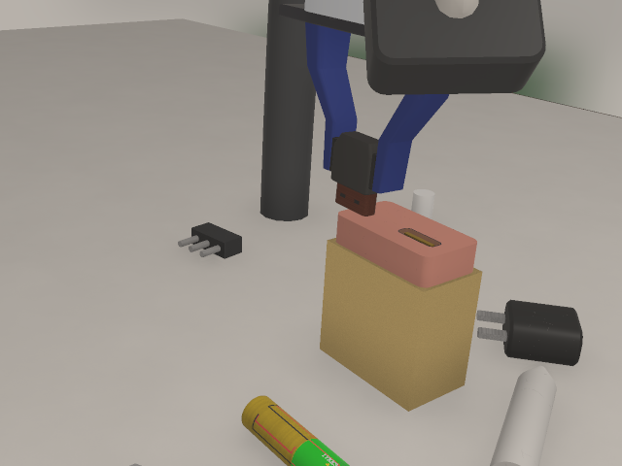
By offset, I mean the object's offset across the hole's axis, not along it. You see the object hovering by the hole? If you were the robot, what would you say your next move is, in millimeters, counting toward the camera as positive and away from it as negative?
-8.6 mm

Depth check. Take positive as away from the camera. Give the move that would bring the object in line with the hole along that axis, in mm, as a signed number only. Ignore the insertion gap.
+8.6

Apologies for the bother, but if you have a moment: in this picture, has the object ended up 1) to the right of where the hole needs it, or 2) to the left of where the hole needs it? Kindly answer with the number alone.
2

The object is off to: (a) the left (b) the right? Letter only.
a

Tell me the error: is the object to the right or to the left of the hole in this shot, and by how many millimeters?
To the left, 33.9 millimeters

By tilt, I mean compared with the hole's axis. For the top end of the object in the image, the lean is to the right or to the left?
right

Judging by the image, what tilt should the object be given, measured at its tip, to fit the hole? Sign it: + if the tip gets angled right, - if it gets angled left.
2°
